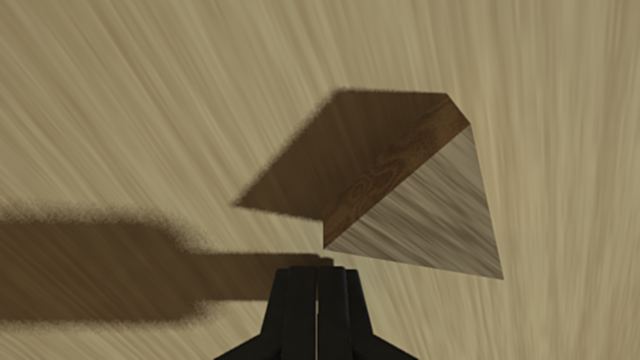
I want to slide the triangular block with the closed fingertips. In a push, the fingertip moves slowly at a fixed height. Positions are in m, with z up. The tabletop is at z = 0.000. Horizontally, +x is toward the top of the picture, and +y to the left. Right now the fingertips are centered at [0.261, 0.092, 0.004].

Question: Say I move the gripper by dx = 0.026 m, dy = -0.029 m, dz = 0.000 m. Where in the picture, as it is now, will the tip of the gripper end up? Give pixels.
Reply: [436, 220]

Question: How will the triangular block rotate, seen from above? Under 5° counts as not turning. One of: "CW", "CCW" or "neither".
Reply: CCW

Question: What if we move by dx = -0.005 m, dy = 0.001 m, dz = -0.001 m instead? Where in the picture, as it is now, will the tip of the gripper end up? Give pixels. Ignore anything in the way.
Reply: [312, 300]

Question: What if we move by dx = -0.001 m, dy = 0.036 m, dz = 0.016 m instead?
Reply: [169, 344]

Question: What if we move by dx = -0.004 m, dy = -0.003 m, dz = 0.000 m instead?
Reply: [327, 298]
